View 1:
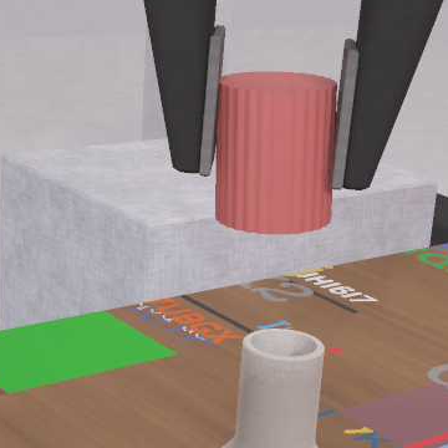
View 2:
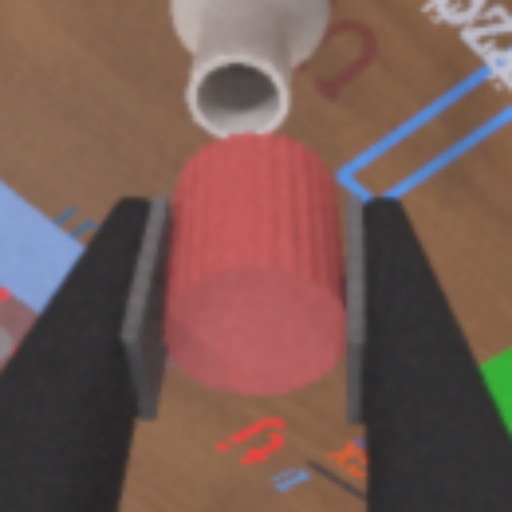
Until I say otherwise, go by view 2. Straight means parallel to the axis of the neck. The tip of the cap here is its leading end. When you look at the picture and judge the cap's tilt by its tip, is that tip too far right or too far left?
The tip is too far left.

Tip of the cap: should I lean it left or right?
Right.

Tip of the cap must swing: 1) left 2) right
2

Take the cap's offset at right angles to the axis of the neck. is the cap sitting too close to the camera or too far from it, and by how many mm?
too close to the camera, 1.0 mm

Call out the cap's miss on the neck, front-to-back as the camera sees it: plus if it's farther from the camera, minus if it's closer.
-1.0 mm

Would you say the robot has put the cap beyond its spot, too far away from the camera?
No

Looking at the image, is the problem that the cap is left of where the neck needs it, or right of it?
It's right of it.

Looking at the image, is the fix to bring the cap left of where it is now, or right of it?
The fix is to bring it left.

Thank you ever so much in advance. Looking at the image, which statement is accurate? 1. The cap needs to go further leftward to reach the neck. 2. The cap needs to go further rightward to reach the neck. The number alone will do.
1
